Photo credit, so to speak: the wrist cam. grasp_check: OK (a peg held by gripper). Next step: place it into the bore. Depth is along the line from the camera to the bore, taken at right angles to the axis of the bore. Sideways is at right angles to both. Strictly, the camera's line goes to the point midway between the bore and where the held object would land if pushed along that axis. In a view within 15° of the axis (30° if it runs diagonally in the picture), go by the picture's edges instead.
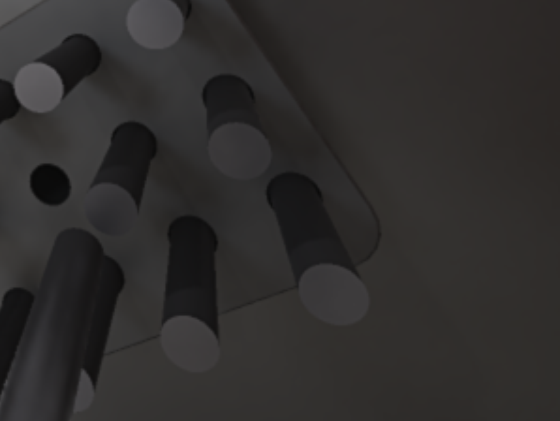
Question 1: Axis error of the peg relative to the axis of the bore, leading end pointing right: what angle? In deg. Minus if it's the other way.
-5
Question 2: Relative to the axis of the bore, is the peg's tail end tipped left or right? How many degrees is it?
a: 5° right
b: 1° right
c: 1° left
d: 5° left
a
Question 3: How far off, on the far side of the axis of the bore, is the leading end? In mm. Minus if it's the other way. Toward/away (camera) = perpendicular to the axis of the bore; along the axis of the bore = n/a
-8
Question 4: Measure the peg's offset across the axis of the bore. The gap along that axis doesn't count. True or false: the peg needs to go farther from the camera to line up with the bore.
True
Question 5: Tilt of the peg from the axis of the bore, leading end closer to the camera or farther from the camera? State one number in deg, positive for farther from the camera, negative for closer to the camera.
-6
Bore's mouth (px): (49, 184)
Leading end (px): (78, 251)
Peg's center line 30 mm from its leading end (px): (38, 398)
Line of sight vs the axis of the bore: 25°
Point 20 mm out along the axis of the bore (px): (26, 220)
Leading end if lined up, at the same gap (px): (5, 251)
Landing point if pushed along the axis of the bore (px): (107, 181)
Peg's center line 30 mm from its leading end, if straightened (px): (31, 364)
